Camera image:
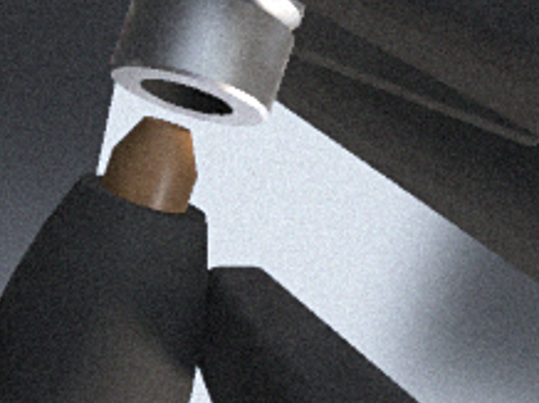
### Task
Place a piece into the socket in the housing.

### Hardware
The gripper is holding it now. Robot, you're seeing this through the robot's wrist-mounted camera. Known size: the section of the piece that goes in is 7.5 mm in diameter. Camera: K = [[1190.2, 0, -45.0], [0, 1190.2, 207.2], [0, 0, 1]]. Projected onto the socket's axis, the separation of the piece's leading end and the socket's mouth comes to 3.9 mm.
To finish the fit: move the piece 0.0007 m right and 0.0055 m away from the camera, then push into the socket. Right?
Not yet. Tilt the piece's tail end 20° towards the camera, pivoting on its tip. Then make that move, and guide it straight in.
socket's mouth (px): [186, 97]
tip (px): [167, 123]
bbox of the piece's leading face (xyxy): [144, 115, 191, 132]
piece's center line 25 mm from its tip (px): [76, 393]
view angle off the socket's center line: 76°
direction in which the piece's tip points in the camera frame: [0.28, -0.93, -0.24]
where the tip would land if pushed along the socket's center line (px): [182, 79]
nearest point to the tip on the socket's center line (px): [171, 139]
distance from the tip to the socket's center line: 0.0056 m
